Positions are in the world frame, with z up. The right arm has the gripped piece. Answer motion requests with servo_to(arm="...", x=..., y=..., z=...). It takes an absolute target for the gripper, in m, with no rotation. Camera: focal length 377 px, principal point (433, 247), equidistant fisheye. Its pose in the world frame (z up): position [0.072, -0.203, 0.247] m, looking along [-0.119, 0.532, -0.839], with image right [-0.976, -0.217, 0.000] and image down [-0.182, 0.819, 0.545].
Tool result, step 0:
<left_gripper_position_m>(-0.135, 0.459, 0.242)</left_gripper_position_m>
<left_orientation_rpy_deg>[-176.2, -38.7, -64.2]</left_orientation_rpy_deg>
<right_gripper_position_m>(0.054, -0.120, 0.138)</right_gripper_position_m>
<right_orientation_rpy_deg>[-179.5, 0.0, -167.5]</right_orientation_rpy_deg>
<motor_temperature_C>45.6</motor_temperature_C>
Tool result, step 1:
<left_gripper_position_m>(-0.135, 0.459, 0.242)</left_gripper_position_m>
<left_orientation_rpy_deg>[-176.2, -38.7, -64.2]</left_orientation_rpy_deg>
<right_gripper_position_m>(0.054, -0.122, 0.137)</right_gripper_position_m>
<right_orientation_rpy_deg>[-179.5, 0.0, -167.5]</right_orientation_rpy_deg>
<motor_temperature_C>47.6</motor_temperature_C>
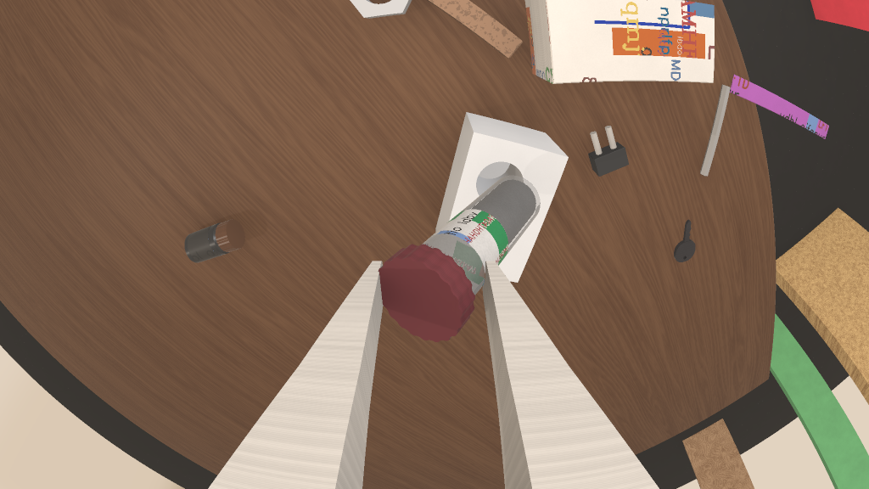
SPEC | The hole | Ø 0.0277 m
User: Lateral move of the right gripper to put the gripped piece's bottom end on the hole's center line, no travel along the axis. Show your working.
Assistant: Now at (0.054, -0.122, 0.137)
Move by (0.004, 0.003, 0.000)
x: 0.054 + 0.004 = 0.058
y: -0.122 + 0.003 = -0.119
z: 0.137 + 0.000 = 0.137
So: servo_to(arm="right", x=0.058, y=-0.119, z=0.137)
